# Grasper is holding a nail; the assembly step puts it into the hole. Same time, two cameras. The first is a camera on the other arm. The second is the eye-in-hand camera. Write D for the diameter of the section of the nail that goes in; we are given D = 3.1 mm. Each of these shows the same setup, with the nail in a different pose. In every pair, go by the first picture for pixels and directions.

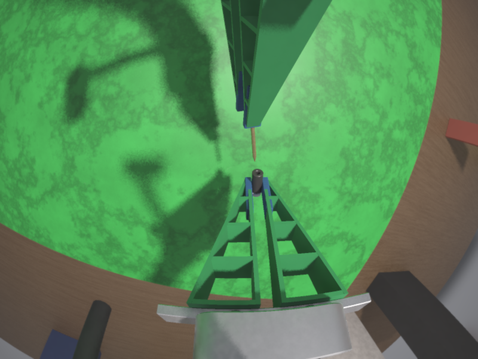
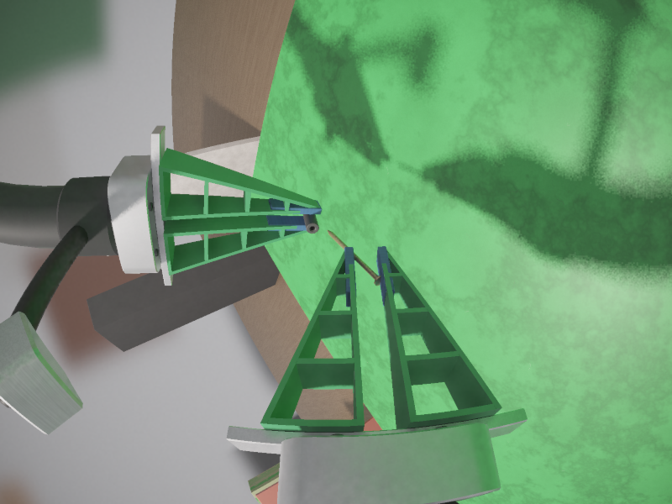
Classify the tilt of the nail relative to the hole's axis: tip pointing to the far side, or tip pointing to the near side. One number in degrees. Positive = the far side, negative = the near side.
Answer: -20

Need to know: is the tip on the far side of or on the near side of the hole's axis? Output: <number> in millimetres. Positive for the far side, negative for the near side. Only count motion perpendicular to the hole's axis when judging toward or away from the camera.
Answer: +9

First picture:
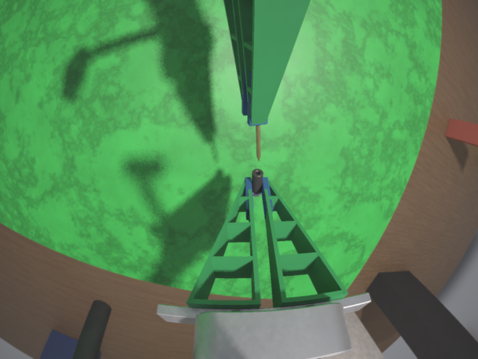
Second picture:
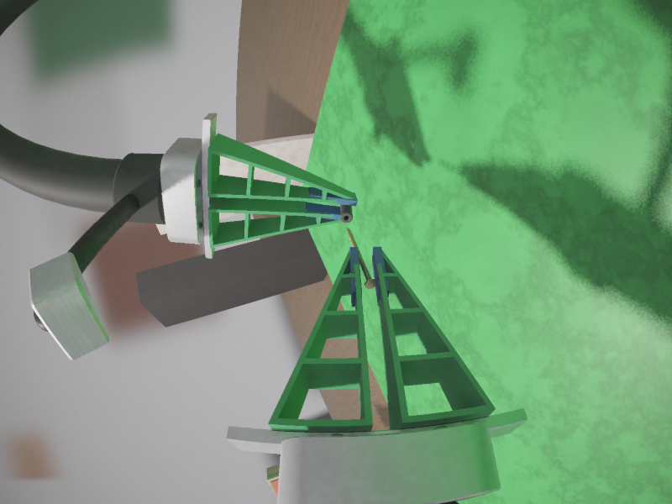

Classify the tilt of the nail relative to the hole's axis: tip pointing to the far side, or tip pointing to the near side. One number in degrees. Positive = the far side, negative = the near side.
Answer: -11

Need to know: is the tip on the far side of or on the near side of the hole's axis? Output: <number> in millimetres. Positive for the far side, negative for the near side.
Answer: 0

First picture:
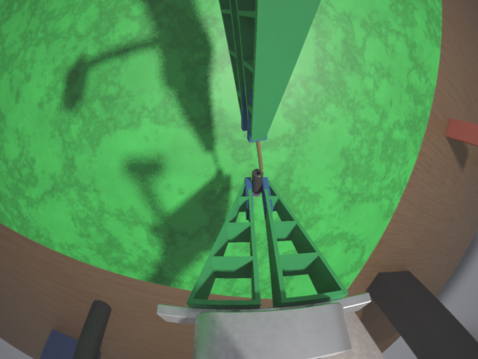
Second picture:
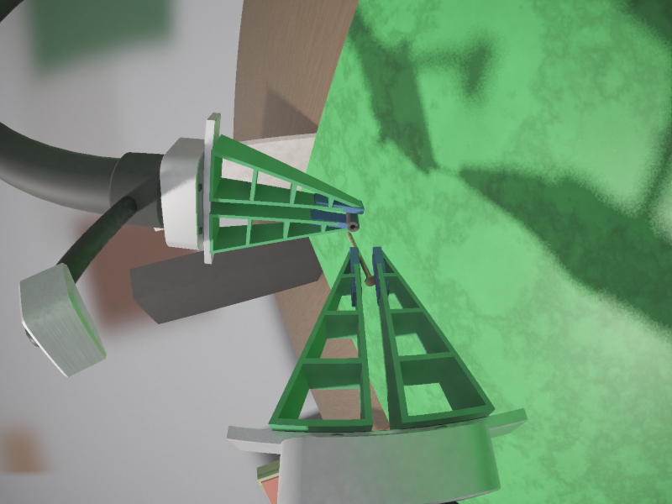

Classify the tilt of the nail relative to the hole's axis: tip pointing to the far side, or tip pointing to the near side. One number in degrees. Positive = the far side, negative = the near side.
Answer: -8

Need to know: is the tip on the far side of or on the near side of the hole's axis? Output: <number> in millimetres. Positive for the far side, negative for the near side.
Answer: -3

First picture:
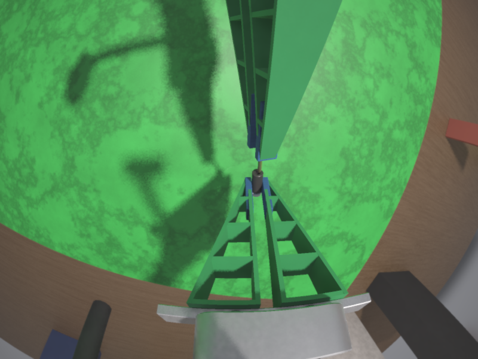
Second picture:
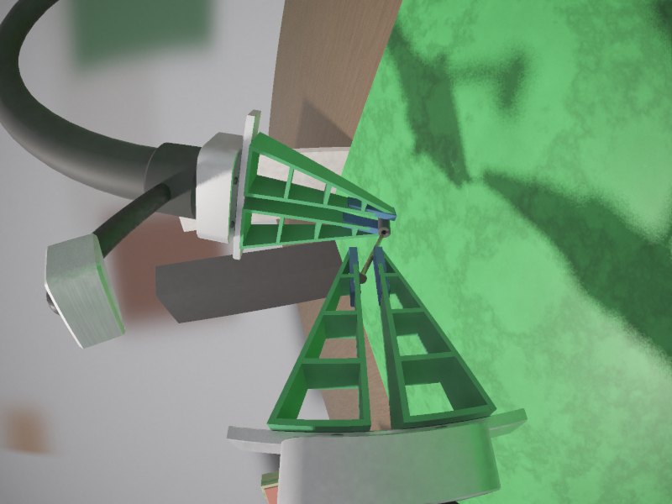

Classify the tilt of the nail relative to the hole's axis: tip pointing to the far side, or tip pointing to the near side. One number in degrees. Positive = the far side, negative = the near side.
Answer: +15

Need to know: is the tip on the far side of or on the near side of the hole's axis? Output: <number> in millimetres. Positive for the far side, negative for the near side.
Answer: -1

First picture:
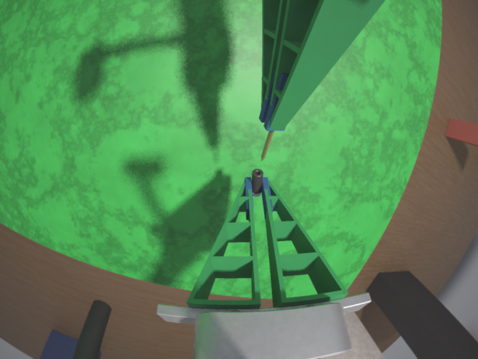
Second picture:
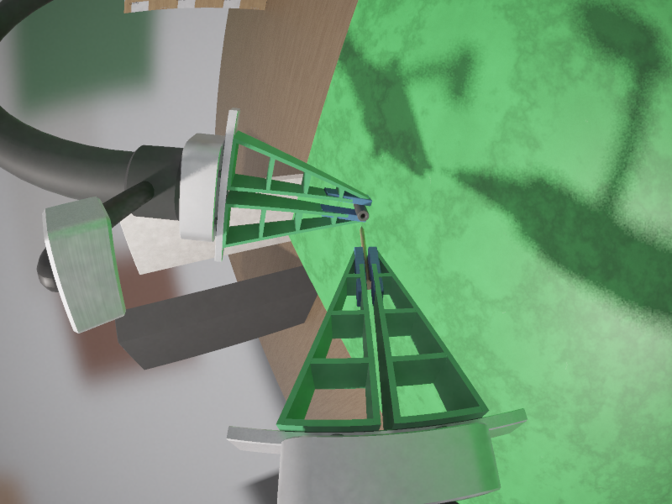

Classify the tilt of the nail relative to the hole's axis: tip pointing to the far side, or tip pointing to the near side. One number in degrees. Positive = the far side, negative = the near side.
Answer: +1

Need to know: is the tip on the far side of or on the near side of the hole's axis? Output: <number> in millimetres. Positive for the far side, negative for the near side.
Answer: -3
